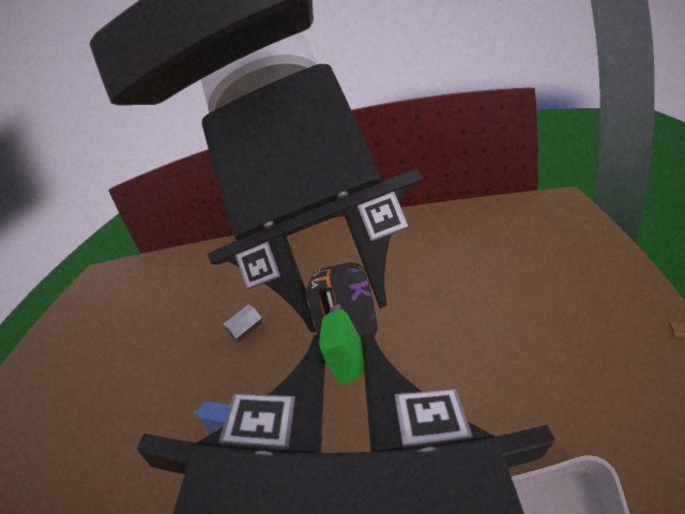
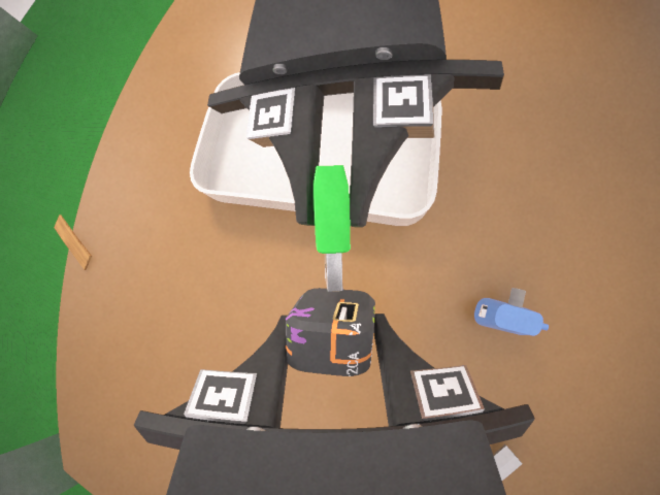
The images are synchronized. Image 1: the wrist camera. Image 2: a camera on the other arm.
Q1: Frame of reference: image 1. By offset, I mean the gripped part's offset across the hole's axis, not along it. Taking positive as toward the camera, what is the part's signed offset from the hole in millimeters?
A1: -3 mm
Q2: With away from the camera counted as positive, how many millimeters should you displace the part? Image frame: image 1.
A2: -3 mm
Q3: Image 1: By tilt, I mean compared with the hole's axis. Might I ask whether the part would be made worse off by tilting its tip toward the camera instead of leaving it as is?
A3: No
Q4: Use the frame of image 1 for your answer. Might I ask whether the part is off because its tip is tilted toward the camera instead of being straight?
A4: No
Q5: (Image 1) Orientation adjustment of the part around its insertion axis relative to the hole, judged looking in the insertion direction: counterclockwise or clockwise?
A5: clockwise
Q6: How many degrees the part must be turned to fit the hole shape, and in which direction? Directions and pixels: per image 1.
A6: 13° clockwise
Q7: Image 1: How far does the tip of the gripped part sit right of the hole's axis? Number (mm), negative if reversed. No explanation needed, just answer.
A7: 6
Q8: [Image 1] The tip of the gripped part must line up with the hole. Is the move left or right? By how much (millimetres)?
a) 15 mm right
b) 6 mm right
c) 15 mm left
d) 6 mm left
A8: d
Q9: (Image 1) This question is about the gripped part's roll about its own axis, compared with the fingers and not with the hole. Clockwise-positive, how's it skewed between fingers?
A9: -25°
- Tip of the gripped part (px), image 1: (341, 318)
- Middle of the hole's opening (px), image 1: (328, 304)
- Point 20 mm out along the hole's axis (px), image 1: (324, 325)
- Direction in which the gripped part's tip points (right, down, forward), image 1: [-0.01, -0.19, 0.98]
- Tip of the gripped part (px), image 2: (333, 284)
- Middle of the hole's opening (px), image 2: (346, 311)
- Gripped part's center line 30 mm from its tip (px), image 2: (330, 186)
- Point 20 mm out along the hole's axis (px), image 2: (348, 246)
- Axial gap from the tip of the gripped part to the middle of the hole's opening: 7 mm
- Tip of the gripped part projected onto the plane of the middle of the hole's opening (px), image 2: (332, 304)
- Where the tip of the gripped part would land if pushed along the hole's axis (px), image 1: (342, 311)
